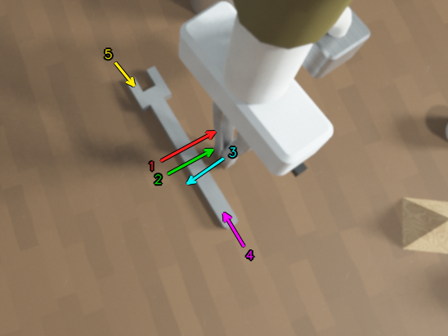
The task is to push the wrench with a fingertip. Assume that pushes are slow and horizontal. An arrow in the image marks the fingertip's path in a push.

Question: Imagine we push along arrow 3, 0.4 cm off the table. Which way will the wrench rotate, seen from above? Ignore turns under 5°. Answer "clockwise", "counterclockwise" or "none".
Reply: clockwise
